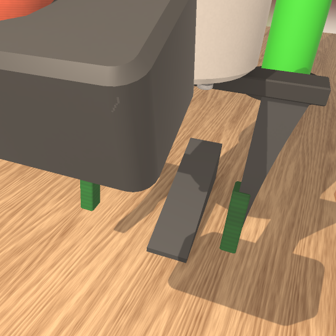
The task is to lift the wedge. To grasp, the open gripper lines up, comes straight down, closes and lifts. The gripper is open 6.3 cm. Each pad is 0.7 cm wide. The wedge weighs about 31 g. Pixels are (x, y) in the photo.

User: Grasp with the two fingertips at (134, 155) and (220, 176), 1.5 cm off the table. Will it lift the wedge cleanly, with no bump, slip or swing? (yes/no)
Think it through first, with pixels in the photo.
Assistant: Way in: clear.
The fingers overlap it by 1.0 cm from their tips.
Width at the pads: 2.4 cm
Once gripped, the pads press on it about 10° from head-on.
Weight: about 31 g
Center of mass: (192, 187), 1.4 cm horizontally from the middle of where it's gripped
The pads can hold that.
Answer: yes
